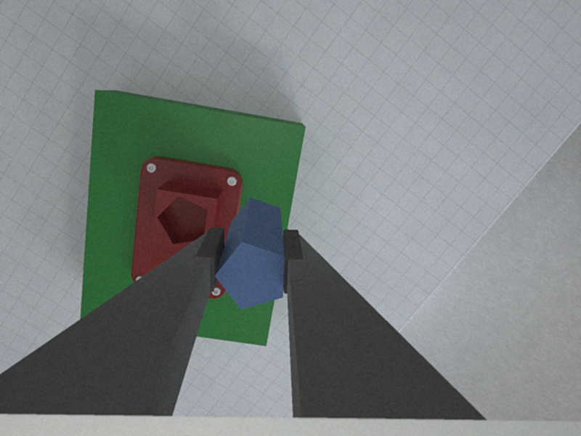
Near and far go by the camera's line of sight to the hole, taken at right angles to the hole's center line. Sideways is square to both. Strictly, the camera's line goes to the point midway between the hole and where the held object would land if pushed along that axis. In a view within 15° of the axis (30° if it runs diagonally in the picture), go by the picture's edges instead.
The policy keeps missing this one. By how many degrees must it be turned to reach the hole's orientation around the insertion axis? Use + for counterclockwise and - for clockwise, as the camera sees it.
-8°

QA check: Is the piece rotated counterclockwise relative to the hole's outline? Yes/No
Yes

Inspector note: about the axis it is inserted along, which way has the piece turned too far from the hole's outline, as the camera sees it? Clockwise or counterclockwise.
counterclockwise

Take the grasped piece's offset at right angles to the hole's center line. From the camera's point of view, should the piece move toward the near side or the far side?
Toward the far side.

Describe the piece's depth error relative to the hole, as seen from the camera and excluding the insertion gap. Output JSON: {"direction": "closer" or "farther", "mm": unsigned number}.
{"direction": "closer", "mm": 17.1}

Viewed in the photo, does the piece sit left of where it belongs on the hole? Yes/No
No
